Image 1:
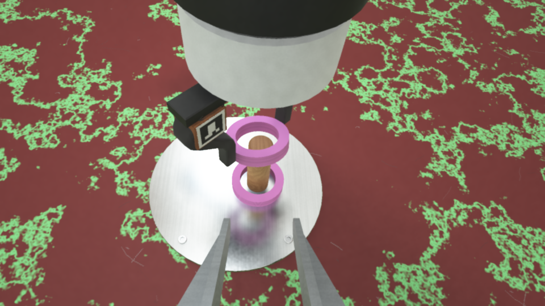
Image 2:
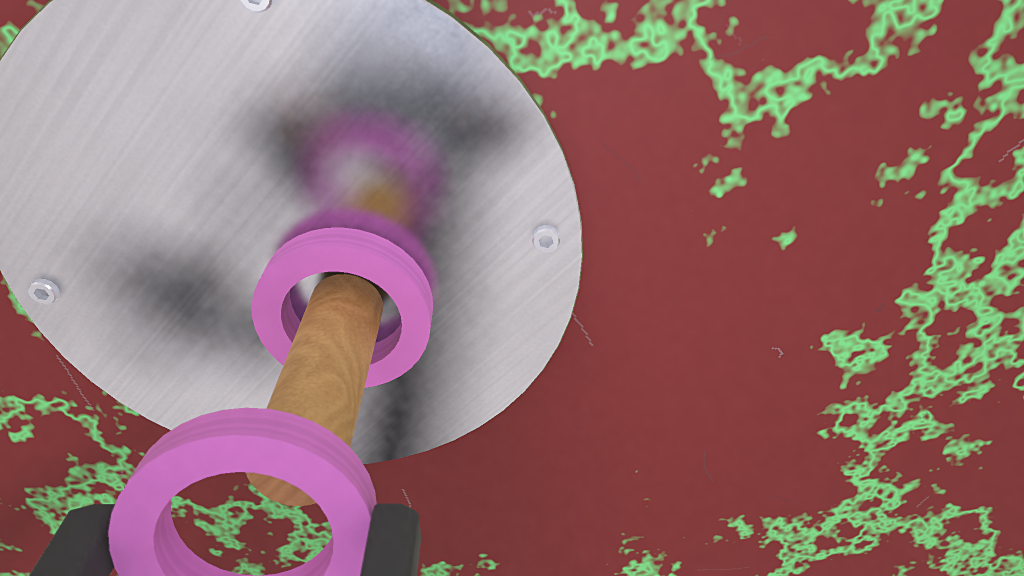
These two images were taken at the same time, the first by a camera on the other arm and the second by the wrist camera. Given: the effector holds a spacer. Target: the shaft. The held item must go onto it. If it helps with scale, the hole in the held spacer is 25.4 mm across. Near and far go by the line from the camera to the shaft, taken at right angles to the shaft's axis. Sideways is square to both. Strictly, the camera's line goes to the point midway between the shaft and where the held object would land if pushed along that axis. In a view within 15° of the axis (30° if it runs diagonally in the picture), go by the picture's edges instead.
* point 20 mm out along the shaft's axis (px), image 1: (262, 124)
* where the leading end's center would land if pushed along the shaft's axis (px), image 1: (257, 149)

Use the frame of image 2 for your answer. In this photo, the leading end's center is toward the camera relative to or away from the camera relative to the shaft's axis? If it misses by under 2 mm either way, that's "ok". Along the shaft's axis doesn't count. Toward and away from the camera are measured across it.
away

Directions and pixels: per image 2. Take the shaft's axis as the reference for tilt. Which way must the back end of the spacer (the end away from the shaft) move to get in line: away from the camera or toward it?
Away from the camera

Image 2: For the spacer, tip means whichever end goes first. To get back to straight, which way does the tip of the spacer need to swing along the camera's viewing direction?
Toward the camera

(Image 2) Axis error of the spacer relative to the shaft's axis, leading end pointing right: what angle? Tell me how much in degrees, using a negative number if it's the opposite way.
-1

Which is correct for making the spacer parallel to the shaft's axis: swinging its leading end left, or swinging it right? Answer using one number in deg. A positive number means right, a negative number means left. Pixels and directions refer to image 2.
1
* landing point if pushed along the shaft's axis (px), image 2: (265, 485)
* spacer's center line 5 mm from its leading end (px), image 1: (257, 138)
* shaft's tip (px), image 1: (261, 144)
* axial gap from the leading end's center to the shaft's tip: 5 mm
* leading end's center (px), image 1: (257, 145)

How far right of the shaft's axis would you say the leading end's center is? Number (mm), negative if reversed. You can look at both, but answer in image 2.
-4

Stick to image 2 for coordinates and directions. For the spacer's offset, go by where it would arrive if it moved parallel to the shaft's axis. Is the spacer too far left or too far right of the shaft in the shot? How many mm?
Left, 4 mm
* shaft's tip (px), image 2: (292, 479)
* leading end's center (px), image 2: (256, 511)
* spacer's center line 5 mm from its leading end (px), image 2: (249, 532)

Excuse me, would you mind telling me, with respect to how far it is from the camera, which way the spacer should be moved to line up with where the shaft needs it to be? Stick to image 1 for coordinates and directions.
Farther from the camera

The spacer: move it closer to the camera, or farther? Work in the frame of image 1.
Farther
